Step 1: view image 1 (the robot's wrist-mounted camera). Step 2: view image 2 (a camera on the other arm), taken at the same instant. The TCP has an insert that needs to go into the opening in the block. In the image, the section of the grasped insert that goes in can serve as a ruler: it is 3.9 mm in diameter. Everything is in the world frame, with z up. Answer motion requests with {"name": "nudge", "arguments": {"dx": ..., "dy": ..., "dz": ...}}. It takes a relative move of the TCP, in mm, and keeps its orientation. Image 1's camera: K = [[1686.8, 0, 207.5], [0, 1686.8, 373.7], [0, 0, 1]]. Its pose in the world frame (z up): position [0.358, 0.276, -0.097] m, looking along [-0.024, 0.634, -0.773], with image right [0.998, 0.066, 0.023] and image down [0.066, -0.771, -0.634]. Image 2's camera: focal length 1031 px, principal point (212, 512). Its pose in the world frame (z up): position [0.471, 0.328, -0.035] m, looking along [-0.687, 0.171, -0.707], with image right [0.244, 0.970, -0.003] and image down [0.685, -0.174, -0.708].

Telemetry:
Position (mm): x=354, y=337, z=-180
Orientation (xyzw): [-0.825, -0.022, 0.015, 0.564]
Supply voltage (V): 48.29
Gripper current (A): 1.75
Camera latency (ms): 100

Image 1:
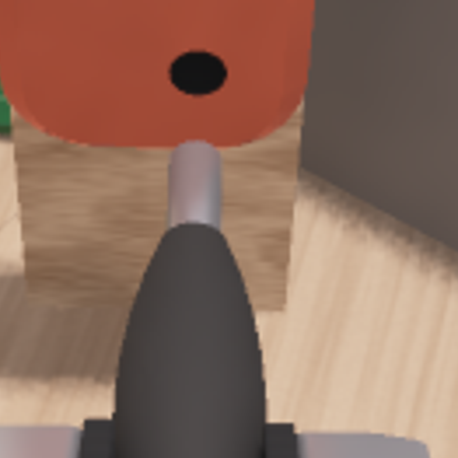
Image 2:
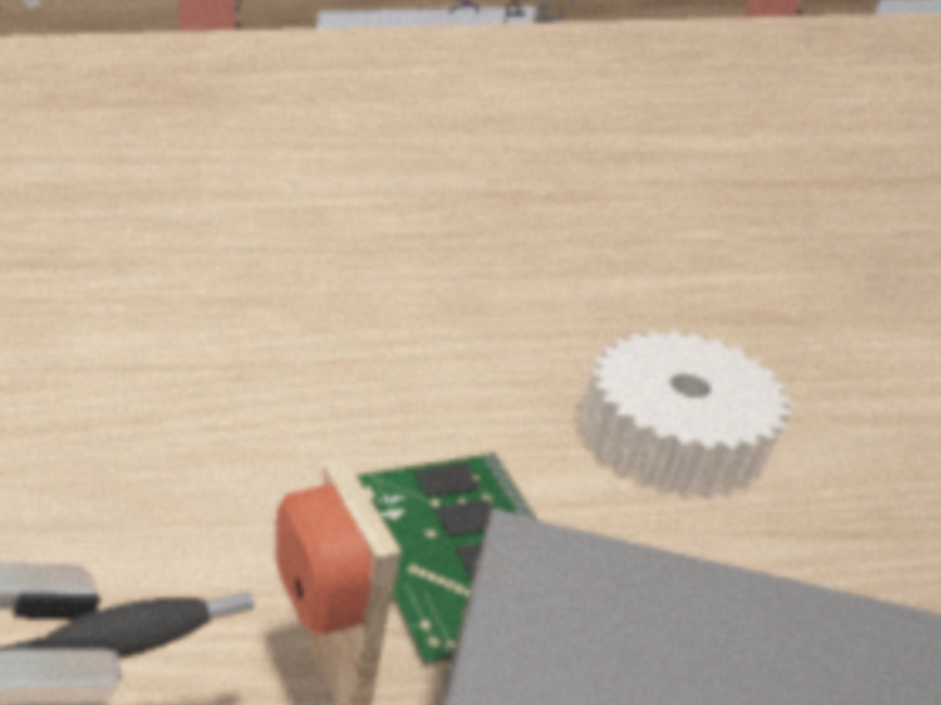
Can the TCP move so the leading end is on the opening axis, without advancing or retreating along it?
{"name": "nudge", "arguments": {"dx": 0, "dy": 0, "dz": 0}}

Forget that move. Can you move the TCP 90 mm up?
{"name": "nudge", "arguments": {"dx": 0, "dy": 0, "dz": 90}}

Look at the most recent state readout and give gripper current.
1.75 A
